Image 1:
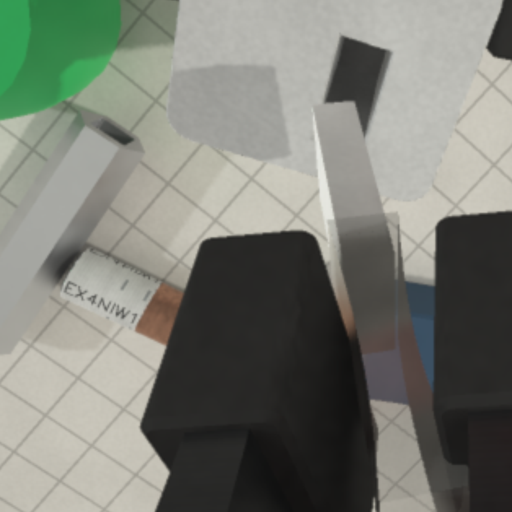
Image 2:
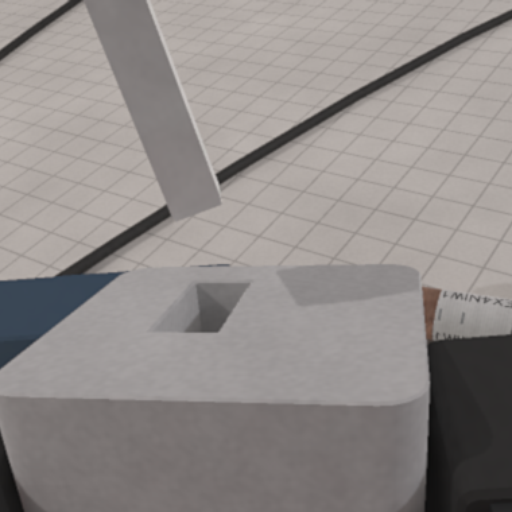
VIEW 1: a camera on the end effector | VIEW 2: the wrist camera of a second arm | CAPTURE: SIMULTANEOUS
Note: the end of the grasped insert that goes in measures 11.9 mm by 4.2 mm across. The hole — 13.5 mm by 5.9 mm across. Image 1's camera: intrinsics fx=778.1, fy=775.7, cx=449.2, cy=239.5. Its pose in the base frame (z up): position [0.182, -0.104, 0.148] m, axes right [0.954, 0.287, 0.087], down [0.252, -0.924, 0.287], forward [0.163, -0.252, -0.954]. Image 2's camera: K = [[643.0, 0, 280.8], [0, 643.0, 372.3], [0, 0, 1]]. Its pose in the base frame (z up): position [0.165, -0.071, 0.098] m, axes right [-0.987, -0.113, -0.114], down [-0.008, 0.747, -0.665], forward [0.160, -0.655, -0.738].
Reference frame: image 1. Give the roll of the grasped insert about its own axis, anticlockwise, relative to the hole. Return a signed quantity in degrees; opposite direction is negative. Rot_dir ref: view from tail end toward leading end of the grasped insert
16
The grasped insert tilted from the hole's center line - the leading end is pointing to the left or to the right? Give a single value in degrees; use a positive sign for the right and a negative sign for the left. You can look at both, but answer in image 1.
-16
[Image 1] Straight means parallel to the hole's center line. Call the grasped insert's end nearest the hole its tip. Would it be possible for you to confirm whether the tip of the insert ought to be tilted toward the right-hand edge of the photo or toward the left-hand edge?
It ought to be tilted toward the right-hand edge.
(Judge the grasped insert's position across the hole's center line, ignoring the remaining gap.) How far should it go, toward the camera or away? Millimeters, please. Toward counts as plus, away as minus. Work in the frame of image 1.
+2 mm
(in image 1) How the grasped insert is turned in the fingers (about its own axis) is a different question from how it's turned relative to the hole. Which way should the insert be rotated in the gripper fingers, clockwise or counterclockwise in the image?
Counterclockwise
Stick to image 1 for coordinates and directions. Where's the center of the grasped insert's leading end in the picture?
(335, 148)
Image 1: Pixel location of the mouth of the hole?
(351, 97)
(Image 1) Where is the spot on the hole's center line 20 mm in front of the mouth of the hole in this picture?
(323, 199)
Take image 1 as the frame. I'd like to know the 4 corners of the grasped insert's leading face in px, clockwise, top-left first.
(312, 104), (352, 101), (356, 188), (320, 192)
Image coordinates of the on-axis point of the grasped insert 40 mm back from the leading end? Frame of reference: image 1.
(410, 486)
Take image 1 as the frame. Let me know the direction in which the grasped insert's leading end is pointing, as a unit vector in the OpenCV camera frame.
[-0.23, -0.66, 0.71]
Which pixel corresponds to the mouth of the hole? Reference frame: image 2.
(204, 303)
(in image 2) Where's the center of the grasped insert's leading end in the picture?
(200, 205)
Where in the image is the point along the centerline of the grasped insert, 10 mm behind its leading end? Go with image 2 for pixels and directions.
(154, 89)
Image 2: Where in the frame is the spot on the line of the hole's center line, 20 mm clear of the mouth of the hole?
(175, 64)
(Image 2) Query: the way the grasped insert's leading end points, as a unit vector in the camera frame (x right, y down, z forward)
[0.33, 0.87, 0.37]
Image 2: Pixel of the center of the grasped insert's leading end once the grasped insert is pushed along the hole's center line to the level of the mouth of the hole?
(210, 297)
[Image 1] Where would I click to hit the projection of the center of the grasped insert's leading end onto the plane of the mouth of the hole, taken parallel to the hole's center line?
(346, 109)
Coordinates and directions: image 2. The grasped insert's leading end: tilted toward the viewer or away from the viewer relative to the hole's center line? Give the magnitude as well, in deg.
Toward, 5 degrees
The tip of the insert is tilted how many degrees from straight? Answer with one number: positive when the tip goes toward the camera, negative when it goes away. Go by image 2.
+5°
